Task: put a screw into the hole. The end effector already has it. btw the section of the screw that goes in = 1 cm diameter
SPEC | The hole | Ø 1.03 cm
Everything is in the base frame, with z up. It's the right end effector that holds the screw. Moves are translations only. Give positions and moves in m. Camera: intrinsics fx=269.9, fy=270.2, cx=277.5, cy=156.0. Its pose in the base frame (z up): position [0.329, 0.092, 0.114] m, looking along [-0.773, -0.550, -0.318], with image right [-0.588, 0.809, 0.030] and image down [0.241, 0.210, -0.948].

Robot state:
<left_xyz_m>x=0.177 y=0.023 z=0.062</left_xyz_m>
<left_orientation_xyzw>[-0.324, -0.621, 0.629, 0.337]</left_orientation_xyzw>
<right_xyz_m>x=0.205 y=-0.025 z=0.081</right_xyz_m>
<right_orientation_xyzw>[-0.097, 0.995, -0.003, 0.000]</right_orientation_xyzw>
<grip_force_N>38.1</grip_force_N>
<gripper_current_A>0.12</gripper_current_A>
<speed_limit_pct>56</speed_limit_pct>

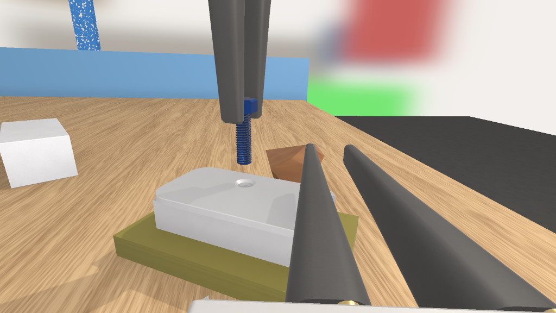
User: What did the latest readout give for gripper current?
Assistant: 0.12 A
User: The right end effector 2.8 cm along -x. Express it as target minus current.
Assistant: x=-0.028 y=0.000 z=0.000
